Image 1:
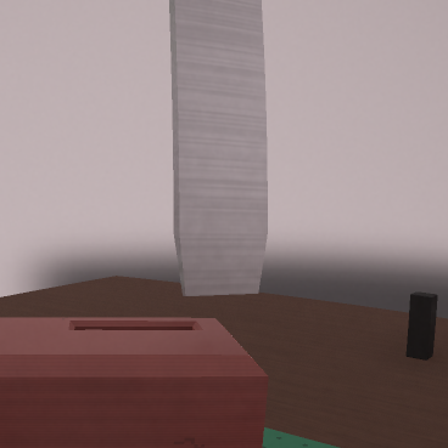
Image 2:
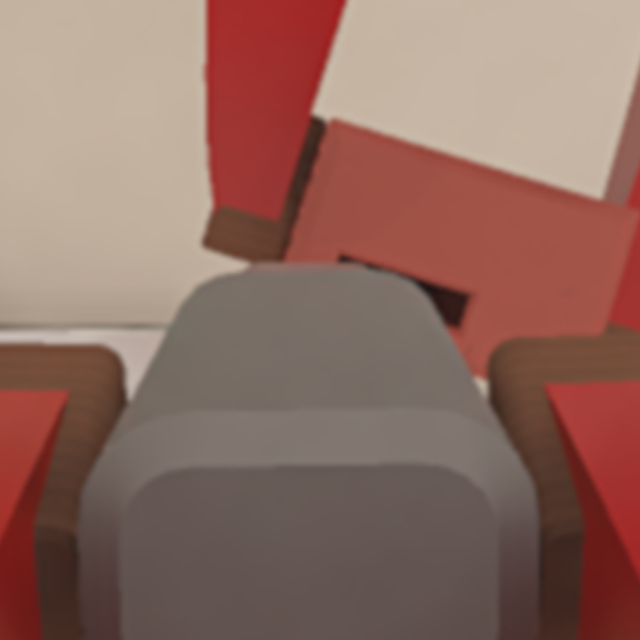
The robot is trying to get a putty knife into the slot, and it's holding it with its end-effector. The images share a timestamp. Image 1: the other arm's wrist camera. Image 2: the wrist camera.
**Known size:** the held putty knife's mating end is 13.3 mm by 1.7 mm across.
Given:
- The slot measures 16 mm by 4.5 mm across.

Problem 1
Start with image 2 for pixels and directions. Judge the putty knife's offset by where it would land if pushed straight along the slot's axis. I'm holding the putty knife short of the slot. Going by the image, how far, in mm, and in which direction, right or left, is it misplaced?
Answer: 11.0 mm, left
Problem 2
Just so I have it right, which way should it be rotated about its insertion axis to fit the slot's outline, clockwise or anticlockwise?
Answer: Clockwise
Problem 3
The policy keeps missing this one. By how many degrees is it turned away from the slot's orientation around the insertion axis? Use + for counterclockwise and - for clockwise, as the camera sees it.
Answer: 18.3°
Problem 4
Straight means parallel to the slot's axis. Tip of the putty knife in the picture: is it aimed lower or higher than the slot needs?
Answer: higher
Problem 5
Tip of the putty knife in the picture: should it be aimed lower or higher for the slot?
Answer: lower
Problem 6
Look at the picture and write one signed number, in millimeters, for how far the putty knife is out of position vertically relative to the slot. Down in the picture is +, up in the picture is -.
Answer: -3.3 mm
